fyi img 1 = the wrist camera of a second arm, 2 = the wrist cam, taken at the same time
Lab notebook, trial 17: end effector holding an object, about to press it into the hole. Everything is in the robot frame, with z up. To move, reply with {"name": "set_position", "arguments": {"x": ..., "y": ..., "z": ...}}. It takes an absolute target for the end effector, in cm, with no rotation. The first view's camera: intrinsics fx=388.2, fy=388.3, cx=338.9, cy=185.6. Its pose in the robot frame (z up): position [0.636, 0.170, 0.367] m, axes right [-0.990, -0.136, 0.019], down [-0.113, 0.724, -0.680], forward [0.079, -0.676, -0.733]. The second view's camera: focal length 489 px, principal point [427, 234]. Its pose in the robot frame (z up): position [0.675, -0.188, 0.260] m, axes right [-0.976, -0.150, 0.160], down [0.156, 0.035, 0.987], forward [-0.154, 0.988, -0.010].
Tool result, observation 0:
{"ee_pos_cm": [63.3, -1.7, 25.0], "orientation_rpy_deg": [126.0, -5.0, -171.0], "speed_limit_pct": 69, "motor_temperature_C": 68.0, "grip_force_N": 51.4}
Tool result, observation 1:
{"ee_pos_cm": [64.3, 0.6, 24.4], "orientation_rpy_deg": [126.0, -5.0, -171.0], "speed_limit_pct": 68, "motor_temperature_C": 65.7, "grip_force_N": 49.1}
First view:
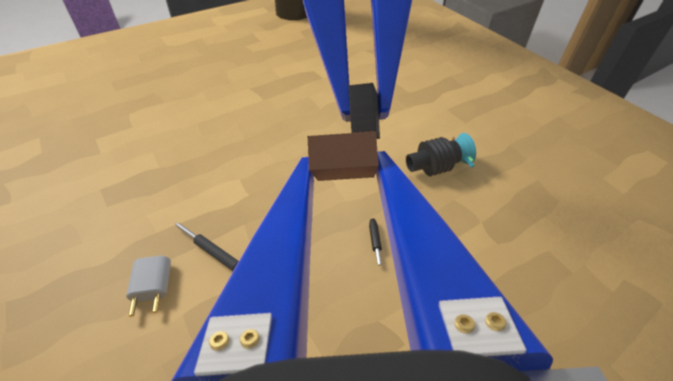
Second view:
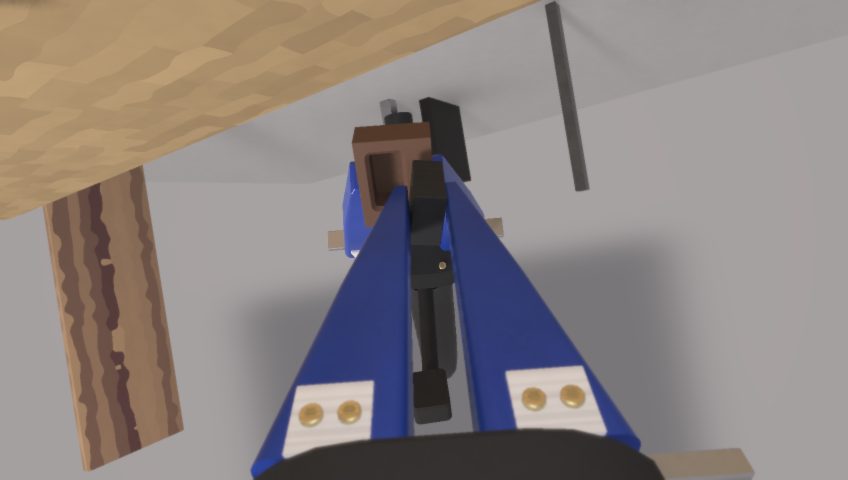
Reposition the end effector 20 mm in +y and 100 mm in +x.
{"name": "set_position", "arguments": {"x": 74.3, "y": 2.6, "z": 24.4}}
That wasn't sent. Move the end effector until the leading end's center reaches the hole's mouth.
{"name": "set_position", "arguments": {"x": 65.8, "y": 1.0, "z": 24.0}}
